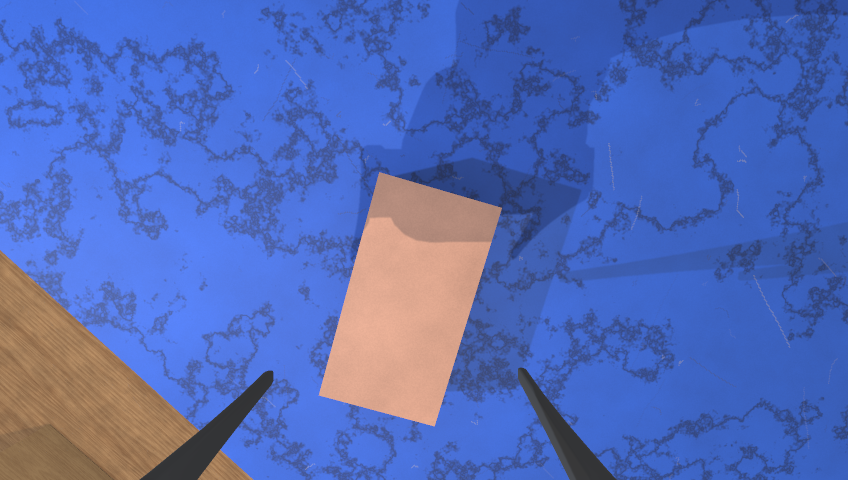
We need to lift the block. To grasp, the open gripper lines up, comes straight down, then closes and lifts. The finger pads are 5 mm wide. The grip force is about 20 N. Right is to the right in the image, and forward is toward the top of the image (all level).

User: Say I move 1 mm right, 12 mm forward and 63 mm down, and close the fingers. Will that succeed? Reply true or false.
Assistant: true
